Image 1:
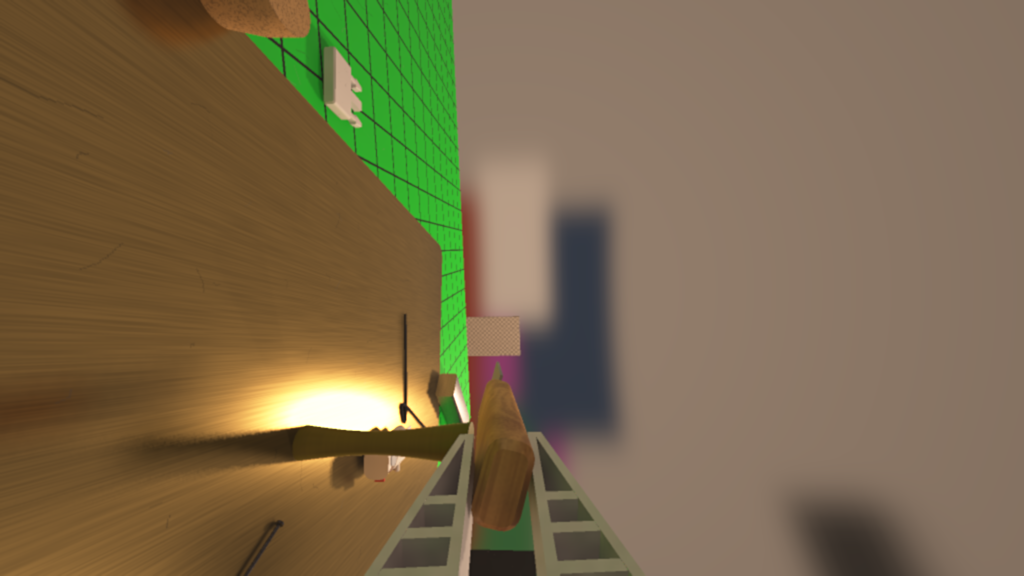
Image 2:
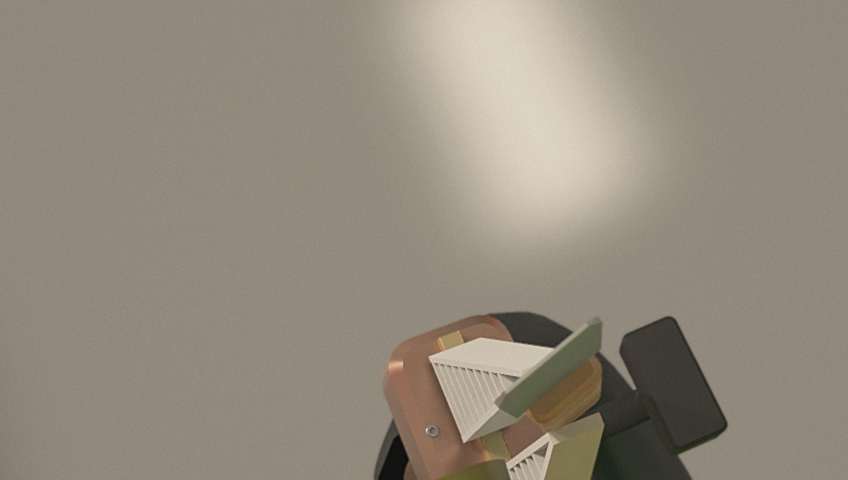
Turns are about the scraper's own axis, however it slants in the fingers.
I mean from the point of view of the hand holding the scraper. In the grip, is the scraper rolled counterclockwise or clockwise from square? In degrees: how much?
16 degrees clockwise
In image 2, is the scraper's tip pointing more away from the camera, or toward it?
Toward
